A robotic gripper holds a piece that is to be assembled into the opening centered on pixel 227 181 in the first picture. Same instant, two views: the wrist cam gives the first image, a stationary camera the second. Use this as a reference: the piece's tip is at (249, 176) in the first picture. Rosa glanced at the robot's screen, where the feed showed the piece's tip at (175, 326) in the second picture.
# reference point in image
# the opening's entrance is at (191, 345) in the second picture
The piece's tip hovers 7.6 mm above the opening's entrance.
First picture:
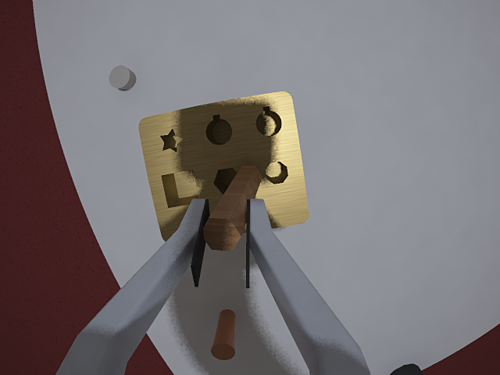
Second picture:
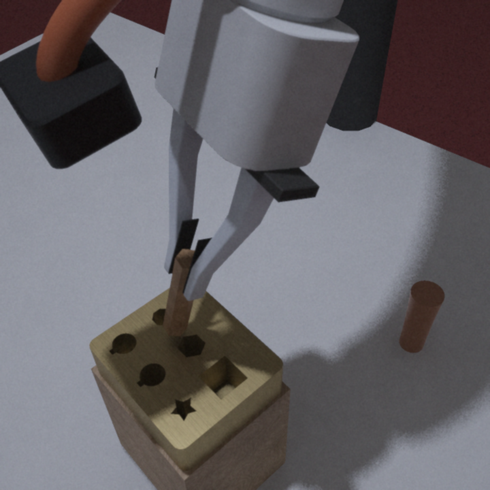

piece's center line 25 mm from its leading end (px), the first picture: (240, 193)
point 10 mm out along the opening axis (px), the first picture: (226, 184)
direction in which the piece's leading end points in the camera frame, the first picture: [0.15, -0.34, 0.93]
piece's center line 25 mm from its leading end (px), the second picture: (180, 302)
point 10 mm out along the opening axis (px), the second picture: (190, 336)
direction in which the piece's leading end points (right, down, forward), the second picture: [-0.20, 0.64, 0.74]
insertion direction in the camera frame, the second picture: [0.02, 0.67, 0.74]
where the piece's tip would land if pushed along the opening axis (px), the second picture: (176, 334)
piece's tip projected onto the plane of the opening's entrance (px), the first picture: (249, 174)
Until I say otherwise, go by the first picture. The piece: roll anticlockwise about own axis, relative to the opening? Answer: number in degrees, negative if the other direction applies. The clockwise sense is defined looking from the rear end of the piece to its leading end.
-9
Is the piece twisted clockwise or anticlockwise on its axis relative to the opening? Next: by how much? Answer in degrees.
9° clockwise
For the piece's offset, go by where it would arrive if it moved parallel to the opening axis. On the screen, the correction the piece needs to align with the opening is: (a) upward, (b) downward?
(b) downward
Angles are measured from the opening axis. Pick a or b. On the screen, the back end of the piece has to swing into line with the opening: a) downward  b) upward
b
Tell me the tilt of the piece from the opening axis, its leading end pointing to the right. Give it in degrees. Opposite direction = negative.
8
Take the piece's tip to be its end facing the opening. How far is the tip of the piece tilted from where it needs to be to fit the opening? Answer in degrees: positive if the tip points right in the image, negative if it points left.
+8°
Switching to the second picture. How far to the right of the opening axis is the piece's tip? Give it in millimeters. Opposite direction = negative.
-7.7
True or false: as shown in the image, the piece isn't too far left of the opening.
False
